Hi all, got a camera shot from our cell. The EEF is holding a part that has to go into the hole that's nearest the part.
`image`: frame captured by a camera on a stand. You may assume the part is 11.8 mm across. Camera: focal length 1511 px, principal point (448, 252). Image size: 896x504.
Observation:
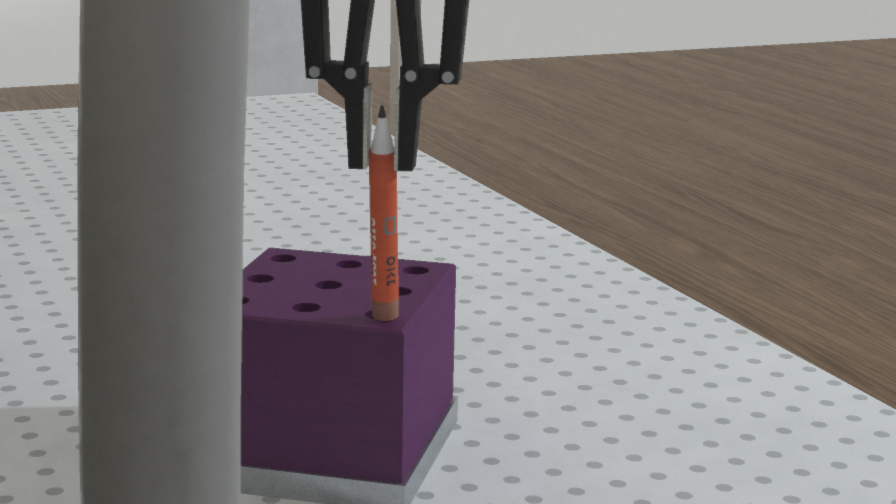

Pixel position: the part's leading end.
(385, 316)

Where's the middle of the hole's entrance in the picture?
(379, 314)

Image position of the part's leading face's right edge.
(396, 316)

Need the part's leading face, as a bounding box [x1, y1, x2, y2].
[374, 311, 396, 321]

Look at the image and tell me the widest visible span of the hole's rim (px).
29 px

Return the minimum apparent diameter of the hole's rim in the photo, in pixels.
10 px

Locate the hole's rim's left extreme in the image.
(364, 314)

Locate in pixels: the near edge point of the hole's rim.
(378, 319)

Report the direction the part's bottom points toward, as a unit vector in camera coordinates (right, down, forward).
[0.00, 0.91, 0.42]

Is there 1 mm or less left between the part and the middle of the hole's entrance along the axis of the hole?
yes

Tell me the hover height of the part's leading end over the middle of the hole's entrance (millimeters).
0.8 mm

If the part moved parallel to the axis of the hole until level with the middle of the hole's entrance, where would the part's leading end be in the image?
(385, 318)

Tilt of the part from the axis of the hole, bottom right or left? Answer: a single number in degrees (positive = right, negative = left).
1

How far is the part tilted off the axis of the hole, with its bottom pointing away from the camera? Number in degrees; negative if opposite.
8

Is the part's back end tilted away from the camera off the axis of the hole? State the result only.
no

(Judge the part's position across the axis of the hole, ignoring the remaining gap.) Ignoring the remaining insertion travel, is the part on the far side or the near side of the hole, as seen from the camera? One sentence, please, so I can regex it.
It is on the near side.

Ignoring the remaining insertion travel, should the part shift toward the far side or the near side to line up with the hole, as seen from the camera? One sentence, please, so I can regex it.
It should shift toward the far side.

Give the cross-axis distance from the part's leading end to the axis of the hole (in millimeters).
6.1 mm
